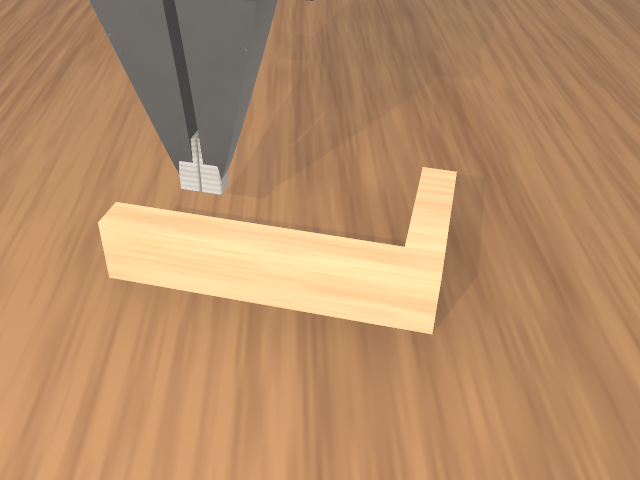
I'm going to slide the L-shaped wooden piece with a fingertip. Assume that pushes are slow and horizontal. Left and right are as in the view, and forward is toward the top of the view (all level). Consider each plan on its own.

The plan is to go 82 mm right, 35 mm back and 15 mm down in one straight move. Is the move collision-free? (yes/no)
no

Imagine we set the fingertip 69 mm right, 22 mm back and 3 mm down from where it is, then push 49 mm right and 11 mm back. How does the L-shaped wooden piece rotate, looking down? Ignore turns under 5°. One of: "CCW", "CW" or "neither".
CW

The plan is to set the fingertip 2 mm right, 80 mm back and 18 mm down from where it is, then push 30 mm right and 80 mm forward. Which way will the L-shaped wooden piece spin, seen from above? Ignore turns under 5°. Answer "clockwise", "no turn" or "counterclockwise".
clockwise

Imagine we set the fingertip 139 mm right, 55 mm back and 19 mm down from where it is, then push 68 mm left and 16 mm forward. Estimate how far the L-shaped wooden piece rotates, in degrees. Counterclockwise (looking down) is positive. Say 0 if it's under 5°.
0

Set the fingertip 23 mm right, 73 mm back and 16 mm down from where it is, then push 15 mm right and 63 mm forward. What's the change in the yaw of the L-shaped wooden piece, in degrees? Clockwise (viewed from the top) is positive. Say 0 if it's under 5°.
20

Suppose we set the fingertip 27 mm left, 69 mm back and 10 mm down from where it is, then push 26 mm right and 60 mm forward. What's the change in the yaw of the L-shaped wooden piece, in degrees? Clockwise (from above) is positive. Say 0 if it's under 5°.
25

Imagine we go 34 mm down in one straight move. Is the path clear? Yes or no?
No
